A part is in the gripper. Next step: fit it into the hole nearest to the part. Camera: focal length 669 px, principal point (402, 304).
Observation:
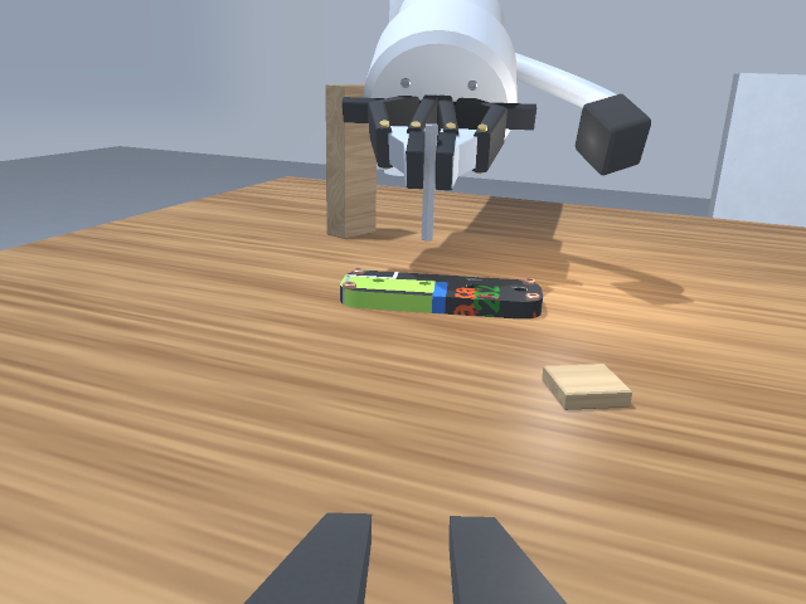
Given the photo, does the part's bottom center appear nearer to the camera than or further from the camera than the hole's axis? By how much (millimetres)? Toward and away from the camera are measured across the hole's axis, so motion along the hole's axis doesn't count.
0 mm

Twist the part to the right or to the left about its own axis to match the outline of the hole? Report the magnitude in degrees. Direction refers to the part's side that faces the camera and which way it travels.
Unclear from this view: probably between 14° left and 32° right. A closer look or another angle would help.

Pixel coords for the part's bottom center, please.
(427, 239)

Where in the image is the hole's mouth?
(425, 283)

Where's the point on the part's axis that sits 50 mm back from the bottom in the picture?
(431, 134)

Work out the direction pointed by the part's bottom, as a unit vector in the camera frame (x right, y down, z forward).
[-0.03, 0.94, 0.34]

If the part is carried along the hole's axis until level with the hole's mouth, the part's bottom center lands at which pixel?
(425, 283)
